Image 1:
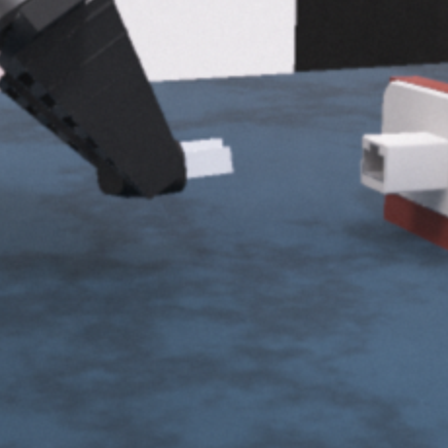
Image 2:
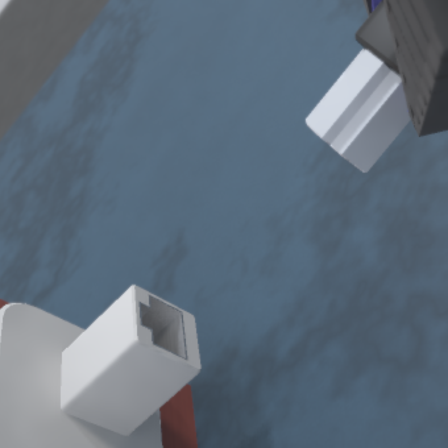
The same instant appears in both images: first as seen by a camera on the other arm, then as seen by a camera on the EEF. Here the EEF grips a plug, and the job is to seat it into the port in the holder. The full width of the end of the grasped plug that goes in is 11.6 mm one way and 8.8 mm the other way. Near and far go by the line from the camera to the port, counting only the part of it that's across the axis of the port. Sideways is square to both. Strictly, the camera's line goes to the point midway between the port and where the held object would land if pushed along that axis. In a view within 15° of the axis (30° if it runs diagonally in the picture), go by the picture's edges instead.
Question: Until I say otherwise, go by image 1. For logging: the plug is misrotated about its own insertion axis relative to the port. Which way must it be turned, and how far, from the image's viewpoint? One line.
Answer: clockwise 12 degrees

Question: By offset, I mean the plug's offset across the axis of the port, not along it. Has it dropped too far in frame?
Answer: No

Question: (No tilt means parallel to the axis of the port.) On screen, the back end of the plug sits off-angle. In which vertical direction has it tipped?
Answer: Down

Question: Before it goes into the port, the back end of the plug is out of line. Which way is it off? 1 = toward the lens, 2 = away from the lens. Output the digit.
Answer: 1
